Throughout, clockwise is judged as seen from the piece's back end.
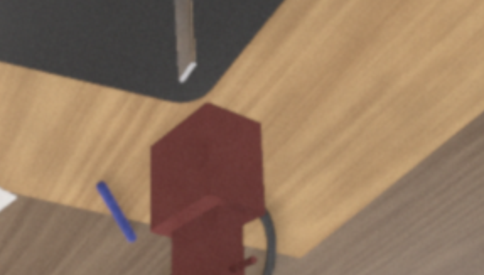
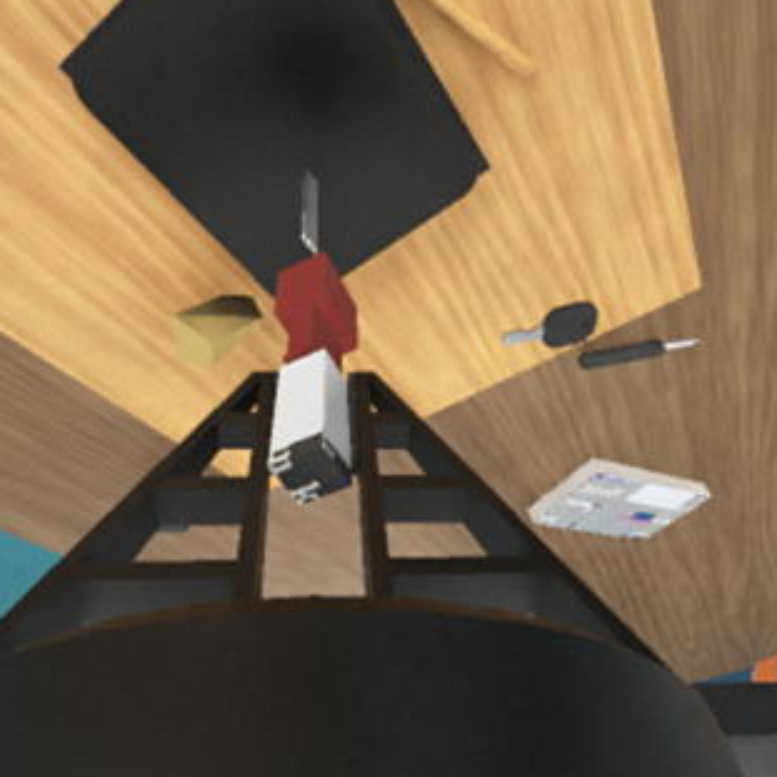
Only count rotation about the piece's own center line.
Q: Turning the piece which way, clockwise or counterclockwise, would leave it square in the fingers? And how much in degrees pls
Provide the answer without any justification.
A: Clockwise, 29 deg

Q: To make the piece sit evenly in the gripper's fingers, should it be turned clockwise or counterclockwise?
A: Clockwise
